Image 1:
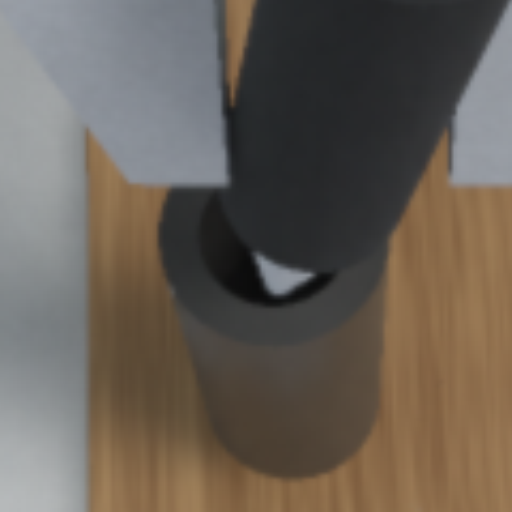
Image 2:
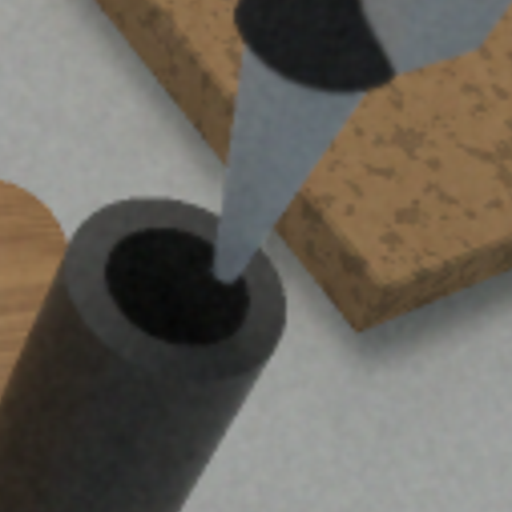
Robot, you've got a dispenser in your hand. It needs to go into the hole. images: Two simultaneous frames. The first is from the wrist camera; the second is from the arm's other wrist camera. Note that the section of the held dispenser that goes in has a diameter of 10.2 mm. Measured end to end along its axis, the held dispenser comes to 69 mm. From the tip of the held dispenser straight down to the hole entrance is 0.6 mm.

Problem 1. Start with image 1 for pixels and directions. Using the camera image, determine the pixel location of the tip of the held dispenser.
(278, 281)

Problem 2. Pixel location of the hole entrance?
(274, 233)

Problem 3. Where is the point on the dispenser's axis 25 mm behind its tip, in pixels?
(315, 176)

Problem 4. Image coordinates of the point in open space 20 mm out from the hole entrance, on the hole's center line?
(264, 148)

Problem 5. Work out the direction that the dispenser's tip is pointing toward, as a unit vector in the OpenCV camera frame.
[-0.12, 0.27, 0.95]

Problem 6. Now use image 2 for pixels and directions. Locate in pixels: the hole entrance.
(178, 285)

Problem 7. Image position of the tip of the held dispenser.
(224, 273)

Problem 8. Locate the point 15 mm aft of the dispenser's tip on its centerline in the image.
(281, 130)

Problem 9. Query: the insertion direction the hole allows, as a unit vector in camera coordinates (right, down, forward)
[-0.38, 0.69, 0.61]

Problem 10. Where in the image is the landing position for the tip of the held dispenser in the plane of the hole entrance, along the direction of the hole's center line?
(222, 278)

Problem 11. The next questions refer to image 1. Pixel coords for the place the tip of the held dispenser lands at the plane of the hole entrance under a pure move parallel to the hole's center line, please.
(278, 283)

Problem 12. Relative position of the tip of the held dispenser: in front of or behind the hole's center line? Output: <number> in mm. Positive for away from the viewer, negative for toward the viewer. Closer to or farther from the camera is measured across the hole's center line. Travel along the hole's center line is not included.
-4.0

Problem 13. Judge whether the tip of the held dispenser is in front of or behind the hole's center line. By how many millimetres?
4.0 mm in front

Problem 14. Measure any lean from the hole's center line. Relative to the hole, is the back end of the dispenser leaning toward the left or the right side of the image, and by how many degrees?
Toward the right side, 7.4 degrees

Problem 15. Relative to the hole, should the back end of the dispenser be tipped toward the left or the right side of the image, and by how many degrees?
Toward the left side, 7.4 degrees

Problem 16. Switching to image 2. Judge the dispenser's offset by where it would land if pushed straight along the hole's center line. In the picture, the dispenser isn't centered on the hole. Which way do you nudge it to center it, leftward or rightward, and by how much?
Leftward, 2.8 mm

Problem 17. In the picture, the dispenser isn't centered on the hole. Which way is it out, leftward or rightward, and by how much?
Rightward, 2.8 mm

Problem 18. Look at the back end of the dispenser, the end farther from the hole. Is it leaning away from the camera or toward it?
Away

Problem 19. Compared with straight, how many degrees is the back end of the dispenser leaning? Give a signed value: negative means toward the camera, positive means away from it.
+5.4°
